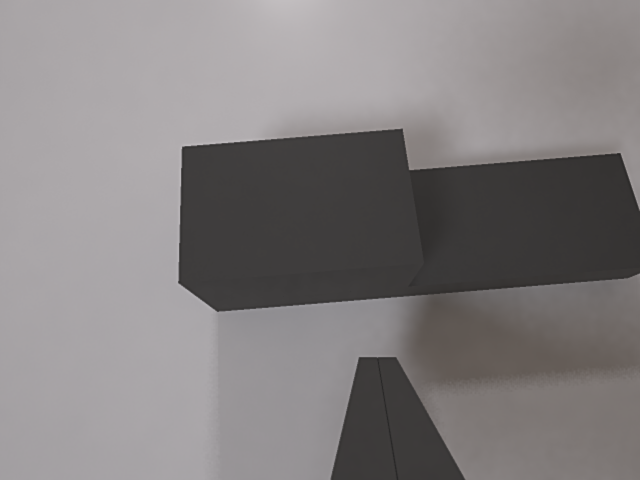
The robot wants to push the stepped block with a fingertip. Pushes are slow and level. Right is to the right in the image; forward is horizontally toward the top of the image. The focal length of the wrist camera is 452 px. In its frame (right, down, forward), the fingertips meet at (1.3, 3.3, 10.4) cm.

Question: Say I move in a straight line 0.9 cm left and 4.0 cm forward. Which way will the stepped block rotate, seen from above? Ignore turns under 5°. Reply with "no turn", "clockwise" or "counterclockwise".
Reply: clockwise
